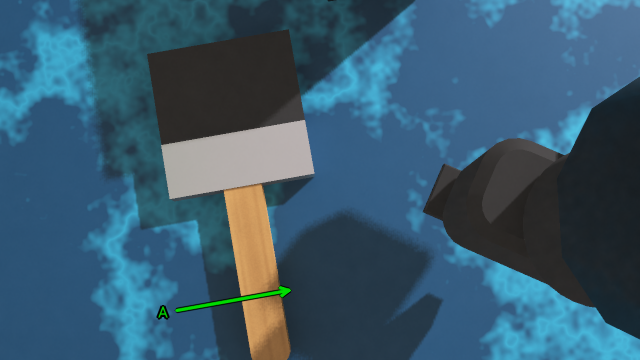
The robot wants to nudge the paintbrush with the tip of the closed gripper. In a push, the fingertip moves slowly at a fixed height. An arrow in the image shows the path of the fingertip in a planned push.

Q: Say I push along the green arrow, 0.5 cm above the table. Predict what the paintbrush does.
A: It slides, and turns counterclockwise by about 20° (seen from above).

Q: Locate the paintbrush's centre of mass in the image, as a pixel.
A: (239, 163)
